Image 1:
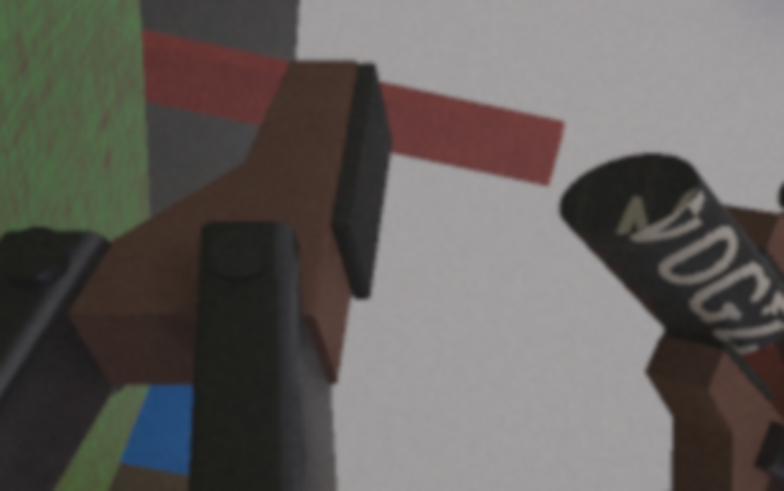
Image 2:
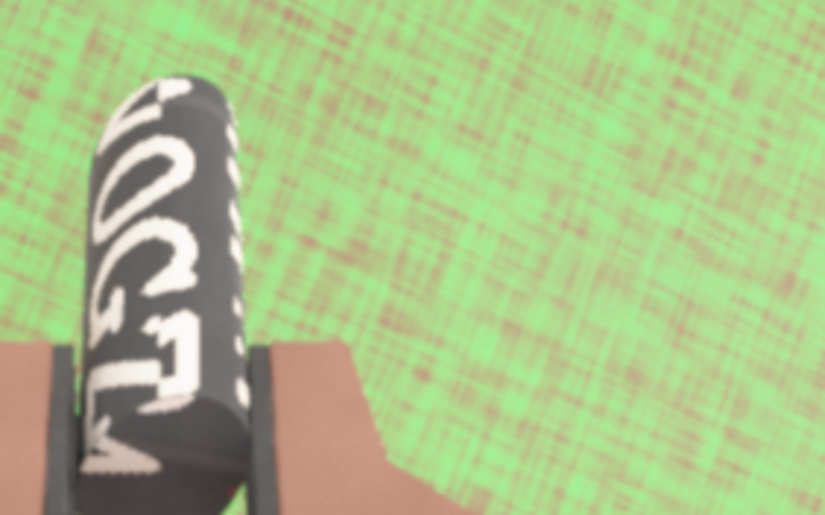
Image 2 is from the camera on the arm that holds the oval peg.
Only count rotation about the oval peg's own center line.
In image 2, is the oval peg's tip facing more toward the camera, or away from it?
Away
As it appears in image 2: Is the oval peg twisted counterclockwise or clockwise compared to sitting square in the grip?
Clockwise
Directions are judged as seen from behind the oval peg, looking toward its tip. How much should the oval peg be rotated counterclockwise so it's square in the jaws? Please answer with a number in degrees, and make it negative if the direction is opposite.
18
